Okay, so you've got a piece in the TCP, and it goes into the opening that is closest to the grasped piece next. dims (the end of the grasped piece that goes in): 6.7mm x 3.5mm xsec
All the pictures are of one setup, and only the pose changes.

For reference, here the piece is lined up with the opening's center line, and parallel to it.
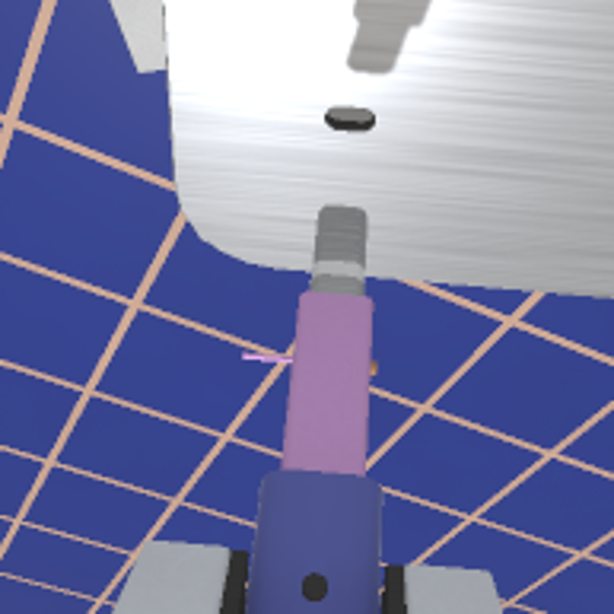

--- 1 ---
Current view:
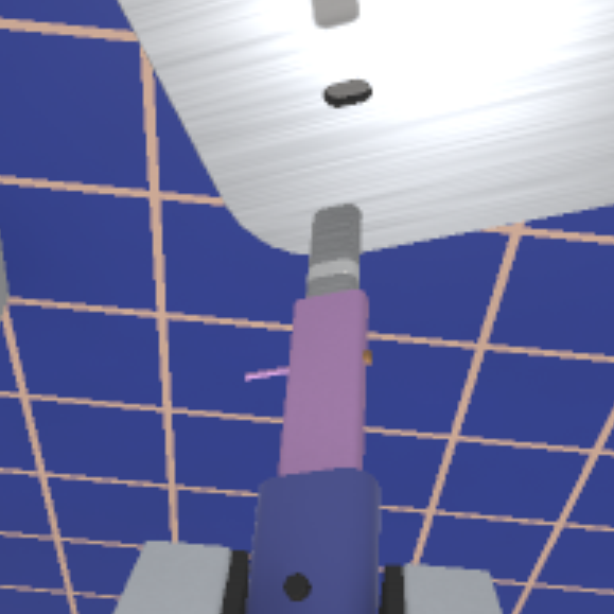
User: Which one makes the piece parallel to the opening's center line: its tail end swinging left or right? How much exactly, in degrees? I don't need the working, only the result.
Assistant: 0 degrees
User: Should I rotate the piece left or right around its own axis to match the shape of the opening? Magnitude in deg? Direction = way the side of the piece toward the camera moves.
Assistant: 0 degrees
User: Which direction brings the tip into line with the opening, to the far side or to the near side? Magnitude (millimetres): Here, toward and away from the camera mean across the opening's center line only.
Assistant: 0 mm

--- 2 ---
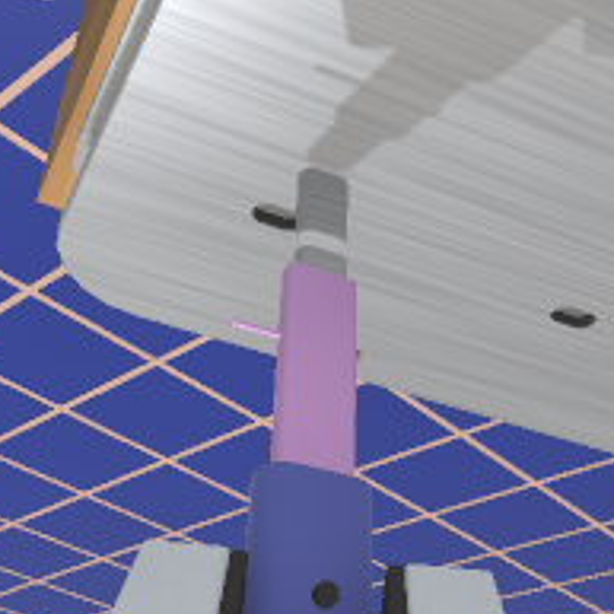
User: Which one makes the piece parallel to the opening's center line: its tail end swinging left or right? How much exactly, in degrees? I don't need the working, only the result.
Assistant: 0 degrees
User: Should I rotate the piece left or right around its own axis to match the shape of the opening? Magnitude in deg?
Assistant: right, 1 degree
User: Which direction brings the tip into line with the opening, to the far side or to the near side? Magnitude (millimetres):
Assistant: far side, 11 mm

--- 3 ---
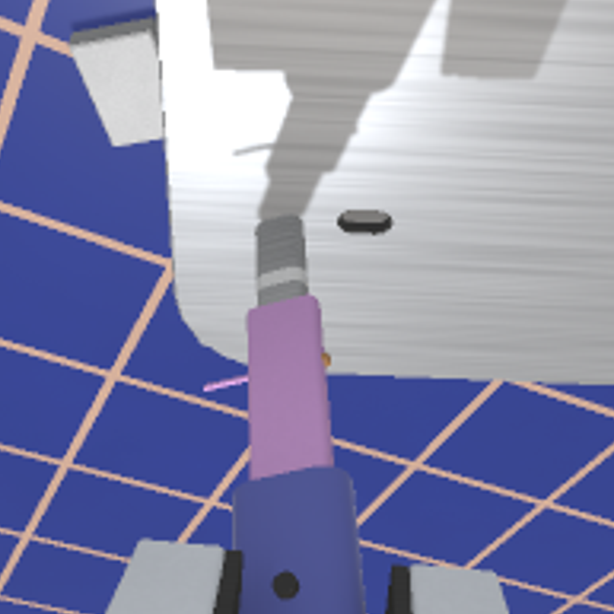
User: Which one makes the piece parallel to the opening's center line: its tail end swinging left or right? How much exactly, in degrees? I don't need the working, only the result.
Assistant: left, 4 degrees
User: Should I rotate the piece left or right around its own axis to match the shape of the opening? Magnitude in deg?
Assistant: right, 20 degrees
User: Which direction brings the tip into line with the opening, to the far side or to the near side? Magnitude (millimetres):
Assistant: far side, 1 mm

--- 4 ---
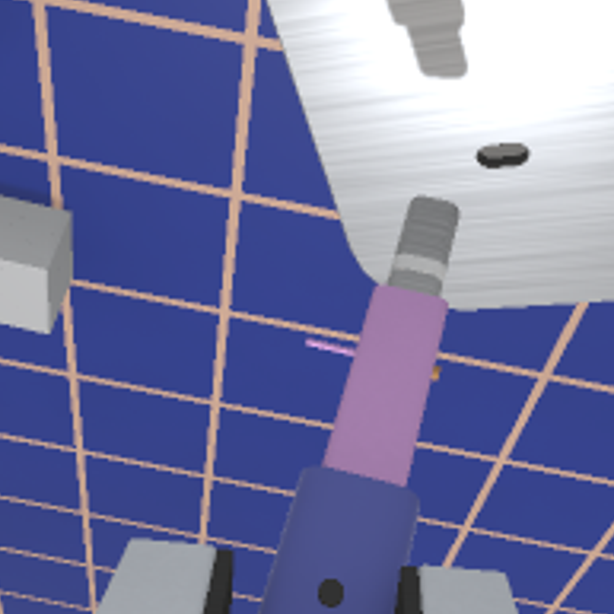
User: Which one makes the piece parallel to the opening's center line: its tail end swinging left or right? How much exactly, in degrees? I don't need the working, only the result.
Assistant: right, 6 degrees
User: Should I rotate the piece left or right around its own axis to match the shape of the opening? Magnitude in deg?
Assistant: left, 18 degrees
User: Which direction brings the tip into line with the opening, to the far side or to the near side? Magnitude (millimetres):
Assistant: far side, 6 mm
